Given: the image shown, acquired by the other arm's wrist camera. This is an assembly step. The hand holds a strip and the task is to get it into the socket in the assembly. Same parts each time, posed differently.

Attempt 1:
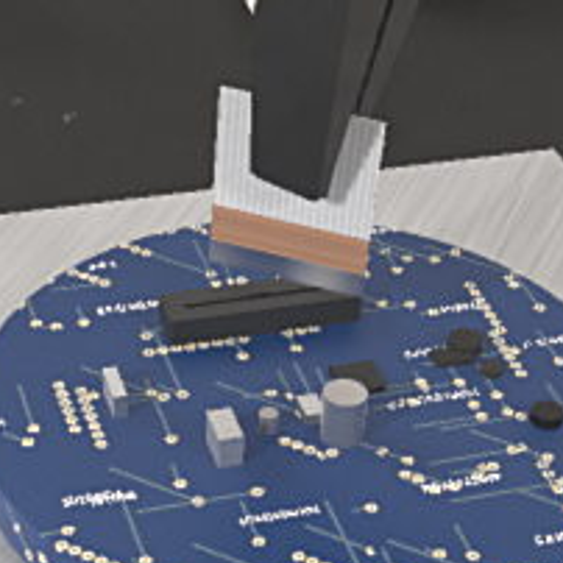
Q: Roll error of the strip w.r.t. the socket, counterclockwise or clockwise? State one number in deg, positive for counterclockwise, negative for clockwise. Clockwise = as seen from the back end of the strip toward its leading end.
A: -35.4

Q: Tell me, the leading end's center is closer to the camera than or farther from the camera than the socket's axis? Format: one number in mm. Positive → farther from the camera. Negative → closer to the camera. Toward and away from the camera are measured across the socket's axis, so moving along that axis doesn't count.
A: -10.0

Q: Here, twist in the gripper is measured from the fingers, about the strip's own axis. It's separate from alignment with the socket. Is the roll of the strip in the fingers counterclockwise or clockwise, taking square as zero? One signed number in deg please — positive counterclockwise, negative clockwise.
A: 6.2

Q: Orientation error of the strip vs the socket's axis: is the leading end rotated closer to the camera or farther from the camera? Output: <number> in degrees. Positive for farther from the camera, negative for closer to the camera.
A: -3.1

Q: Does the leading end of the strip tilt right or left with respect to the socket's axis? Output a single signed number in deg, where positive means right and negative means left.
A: -2.3
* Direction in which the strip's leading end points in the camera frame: [-0.09, 0.74, 0.66]
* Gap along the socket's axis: 10.0 mm

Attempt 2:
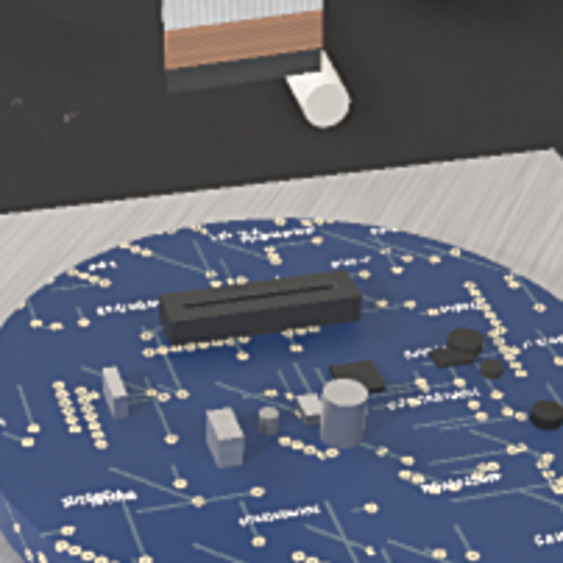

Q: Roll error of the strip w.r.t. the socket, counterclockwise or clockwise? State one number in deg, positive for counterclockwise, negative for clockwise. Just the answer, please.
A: 1.8

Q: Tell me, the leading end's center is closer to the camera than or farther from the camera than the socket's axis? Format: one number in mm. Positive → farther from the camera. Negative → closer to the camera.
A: 12.3

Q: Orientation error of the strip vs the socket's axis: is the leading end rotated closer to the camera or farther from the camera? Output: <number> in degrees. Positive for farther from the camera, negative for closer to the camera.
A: -5.4

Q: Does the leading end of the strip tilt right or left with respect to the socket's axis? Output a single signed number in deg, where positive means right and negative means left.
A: 3.5
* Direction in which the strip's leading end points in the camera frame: [0.01, 0.77, 0.64]
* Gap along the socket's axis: 31.8 mm

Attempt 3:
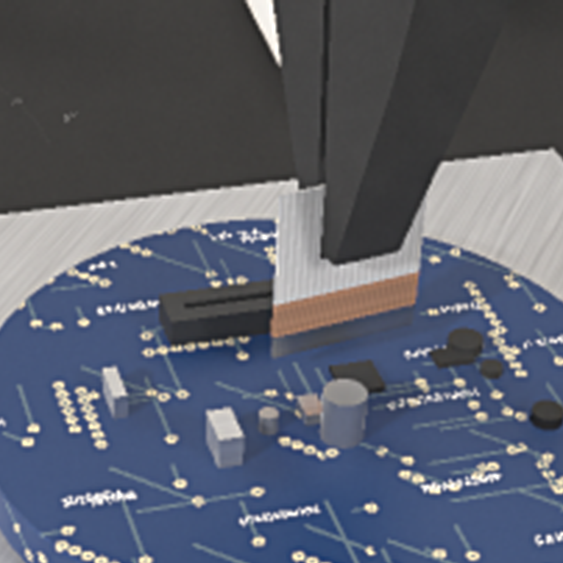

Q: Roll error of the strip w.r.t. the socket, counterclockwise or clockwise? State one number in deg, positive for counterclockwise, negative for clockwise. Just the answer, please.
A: 8.5

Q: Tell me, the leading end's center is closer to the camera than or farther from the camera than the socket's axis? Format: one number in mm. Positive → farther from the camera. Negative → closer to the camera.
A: -12.1

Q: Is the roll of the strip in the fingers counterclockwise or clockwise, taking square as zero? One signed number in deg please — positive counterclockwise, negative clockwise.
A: 0.0

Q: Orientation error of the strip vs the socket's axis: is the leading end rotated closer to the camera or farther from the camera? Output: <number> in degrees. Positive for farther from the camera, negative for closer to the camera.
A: 0.0

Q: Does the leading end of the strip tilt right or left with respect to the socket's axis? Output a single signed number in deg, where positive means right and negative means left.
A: 0.0
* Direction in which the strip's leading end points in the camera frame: [-0.05, 0.71, 0.71]
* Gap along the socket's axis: 0.4 mm

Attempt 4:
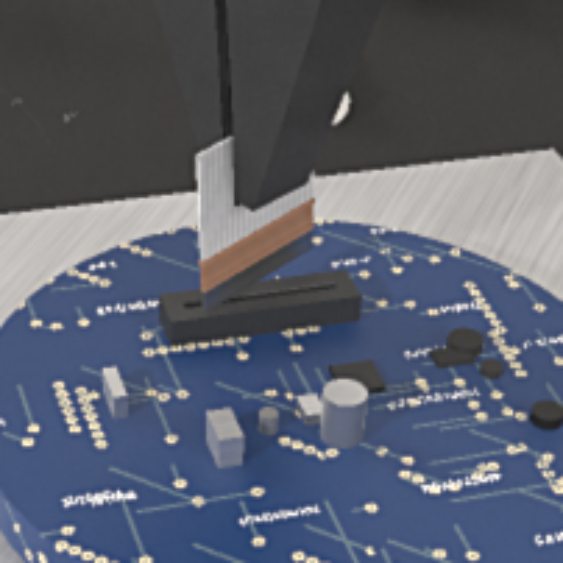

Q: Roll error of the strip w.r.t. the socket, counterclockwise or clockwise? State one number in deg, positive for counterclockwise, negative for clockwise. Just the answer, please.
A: 28.0

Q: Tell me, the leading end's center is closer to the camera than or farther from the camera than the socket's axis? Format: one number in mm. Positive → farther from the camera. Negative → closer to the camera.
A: 2.5

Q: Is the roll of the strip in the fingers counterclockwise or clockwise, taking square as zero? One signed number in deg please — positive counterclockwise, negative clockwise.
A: 3.4

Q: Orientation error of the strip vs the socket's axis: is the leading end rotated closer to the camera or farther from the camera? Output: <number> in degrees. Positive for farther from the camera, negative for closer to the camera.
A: 3.0

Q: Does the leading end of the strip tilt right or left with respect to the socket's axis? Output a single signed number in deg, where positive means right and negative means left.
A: 2.5
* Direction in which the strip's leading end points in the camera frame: [0.00, 0.67, 0.74]
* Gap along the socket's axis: 1.6 mm

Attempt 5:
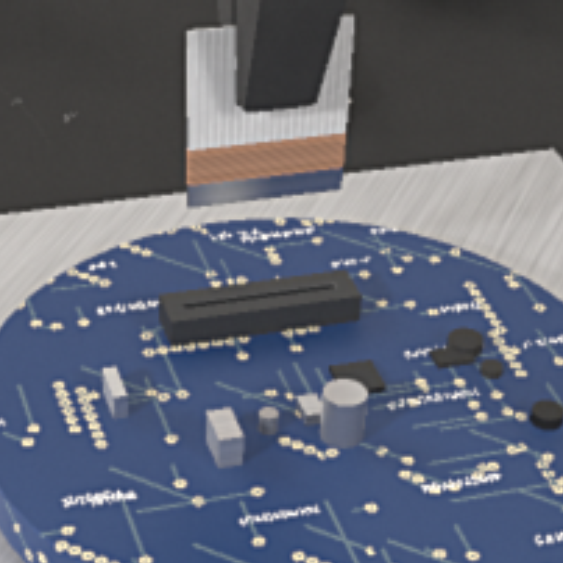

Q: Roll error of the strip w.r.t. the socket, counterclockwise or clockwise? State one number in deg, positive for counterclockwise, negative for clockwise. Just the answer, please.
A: 0.0

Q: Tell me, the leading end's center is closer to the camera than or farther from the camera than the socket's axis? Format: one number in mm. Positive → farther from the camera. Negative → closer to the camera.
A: 0.0

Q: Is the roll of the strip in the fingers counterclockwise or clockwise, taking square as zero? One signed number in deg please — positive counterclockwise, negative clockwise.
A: 0.0

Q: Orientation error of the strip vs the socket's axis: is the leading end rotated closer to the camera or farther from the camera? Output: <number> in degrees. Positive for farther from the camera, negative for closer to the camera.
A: 0.0

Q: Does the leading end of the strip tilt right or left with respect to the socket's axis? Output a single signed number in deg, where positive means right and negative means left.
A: 0.0
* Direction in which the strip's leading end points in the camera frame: [-0.05, 0.71, 0.71]
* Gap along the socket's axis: 18.3 mm

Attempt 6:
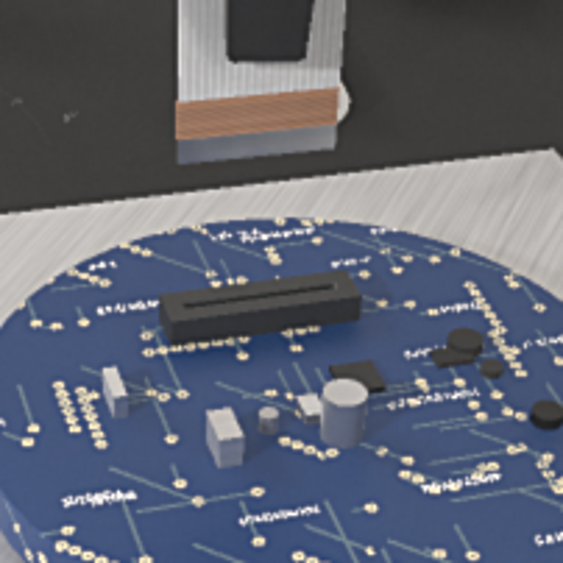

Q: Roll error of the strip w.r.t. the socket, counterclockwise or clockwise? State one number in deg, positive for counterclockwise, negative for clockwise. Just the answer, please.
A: 1.3

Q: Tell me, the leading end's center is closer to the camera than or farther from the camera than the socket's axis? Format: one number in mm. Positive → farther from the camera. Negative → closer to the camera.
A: -2.5

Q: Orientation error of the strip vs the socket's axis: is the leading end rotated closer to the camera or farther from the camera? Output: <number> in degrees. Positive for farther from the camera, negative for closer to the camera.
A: -3.2

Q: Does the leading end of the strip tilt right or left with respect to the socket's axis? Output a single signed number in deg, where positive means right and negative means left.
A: -0.3
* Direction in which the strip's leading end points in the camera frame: [-0.05, 0.75, 0.66]
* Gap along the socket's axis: 27.1 mm

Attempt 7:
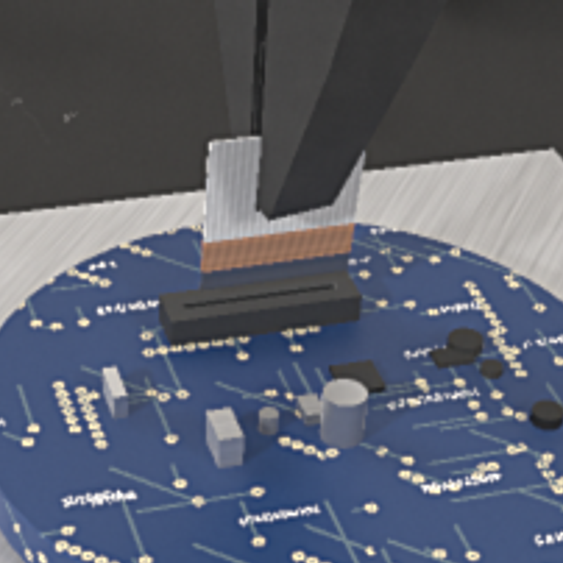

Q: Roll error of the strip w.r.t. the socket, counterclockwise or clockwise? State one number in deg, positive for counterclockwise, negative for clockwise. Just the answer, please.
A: 0.3

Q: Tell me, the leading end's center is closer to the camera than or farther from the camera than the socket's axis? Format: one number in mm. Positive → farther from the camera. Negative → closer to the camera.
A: 0.7

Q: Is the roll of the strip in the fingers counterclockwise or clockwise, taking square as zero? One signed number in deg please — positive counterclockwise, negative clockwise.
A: -9.2

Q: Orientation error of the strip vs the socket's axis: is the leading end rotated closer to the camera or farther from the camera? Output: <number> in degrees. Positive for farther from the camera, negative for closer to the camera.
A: 8.1

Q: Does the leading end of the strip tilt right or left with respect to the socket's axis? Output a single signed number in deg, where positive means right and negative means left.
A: -2.6
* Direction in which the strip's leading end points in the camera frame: [-0.09, 0.60, 0.80]
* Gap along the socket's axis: 2.8 mm

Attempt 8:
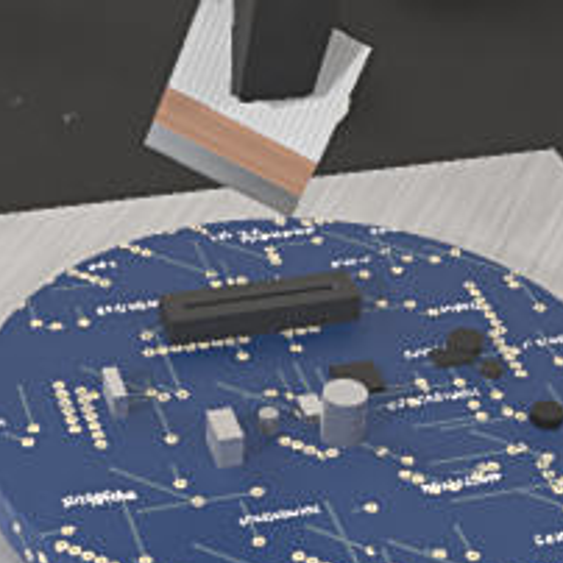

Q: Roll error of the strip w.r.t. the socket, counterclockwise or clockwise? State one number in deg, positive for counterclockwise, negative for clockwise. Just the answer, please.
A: -31.8

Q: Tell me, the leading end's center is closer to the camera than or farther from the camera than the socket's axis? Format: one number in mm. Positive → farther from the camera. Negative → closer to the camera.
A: -3.2

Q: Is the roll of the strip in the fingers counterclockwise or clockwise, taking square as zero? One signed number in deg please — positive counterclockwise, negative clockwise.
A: -31.6

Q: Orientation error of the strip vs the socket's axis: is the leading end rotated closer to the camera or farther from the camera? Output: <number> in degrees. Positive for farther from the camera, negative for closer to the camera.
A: -7.0

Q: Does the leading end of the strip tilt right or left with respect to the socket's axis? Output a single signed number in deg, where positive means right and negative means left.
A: -20.9
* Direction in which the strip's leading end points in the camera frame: [-0.40, 0.72, 0.56]
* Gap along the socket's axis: 22.8 mm
